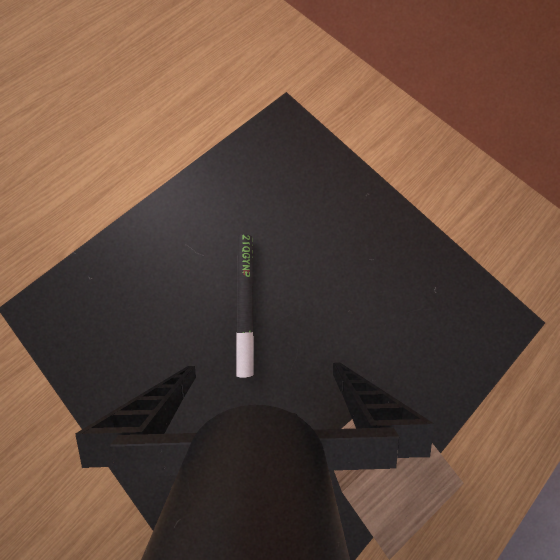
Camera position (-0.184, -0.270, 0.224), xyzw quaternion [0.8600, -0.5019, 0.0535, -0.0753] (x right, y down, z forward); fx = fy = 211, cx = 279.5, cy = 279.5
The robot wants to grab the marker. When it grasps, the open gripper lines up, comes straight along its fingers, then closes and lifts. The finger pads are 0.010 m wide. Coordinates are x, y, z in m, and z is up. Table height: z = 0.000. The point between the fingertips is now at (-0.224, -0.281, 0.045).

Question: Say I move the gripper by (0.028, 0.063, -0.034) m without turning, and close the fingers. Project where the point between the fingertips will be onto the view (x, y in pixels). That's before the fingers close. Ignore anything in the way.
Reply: (226, 303)

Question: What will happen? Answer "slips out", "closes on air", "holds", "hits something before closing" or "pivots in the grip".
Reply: holds

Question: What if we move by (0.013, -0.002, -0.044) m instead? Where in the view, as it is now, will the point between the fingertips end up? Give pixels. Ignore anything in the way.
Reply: (275, 349)

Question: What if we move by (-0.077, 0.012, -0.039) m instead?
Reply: (213, 430)

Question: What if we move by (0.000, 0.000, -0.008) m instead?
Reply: (265, 367)

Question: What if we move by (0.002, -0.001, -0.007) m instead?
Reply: (267, 367)

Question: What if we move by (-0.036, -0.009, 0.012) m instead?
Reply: (248, 426)
